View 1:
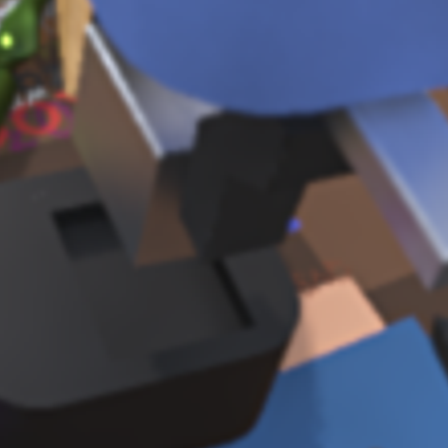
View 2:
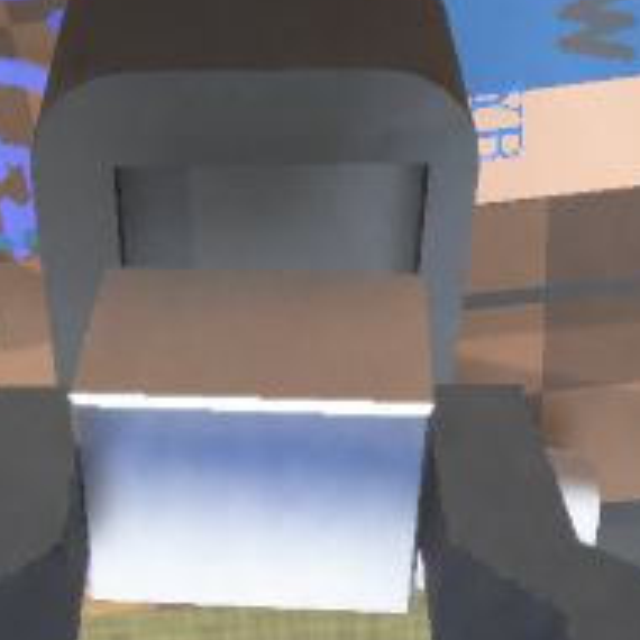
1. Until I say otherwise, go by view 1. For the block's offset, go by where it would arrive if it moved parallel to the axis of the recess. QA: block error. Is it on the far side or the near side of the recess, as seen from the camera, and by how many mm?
Far side, 1.3 mm
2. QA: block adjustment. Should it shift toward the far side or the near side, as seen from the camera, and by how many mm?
Near side, 1.3 mm
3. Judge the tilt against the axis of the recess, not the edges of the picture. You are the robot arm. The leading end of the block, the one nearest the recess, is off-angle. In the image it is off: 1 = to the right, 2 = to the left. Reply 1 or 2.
2
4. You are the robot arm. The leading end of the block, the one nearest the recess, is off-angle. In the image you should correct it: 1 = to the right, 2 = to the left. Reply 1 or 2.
1
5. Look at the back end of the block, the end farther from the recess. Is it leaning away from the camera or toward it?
Away
